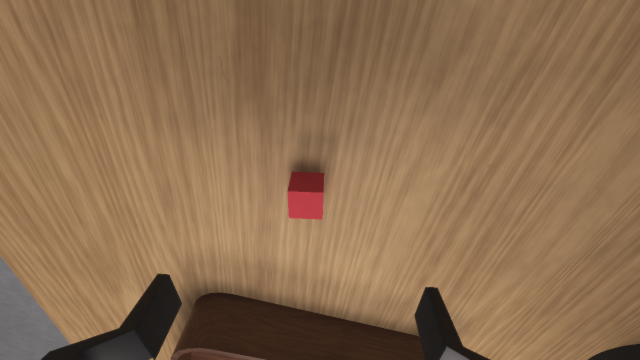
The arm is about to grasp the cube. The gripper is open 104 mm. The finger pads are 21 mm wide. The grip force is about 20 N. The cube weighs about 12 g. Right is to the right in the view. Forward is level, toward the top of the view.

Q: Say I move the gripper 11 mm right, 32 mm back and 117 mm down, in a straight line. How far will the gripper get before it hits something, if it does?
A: About 104 mm

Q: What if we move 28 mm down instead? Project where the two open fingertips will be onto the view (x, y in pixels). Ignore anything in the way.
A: [201, 241] and [405, 251]

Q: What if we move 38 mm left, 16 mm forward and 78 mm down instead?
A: [166, 161] and [332, 168]
